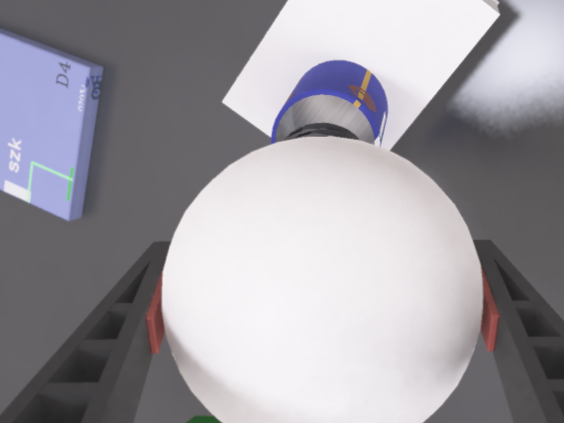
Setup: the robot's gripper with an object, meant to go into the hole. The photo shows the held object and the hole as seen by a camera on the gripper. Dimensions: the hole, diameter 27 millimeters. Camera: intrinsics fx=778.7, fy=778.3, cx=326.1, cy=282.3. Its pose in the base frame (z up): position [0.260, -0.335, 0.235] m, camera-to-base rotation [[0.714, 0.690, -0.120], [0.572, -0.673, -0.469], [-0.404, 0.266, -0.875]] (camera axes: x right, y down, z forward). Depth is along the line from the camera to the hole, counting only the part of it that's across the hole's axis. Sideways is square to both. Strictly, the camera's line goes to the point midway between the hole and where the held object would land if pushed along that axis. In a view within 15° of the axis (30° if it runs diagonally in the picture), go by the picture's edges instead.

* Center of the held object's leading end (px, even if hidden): (321, 170)
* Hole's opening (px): (324, 144)
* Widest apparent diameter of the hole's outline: 100 px
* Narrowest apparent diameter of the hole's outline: 94 px
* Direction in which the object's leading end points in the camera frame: [-0.01, -0.51, 0.86]
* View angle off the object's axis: 23 degrees
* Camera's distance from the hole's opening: 21.3 cm
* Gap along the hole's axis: 19.5 mm
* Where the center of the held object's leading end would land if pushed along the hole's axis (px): (332, 143)

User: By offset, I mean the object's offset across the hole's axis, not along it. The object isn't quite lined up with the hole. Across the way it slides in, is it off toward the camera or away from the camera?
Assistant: toward

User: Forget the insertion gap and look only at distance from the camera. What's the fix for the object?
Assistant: Move it away from the camera.

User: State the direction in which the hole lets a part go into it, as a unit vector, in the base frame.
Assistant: [-0.34, 0.00, -0.94]

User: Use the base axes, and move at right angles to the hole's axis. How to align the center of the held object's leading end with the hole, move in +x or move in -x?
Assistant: -x

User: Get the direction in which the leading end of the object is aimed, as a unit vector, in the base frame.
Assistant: [-0.46, -0.06, -0.89]

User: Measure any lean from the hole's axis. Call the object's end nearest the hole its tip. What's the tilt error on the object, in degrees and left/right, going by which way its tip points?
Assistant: 8° left

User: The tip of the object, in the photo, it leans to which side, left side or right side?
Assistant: left

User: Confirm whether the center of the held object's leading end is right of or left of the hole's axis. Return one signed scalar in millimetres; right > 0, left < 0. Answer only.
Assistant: 1.8

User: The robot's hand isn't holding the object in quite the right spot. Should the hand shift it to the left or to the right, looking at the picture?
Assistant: It should shift it to the left.
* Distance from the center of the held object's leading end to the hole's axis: 2.0 mm
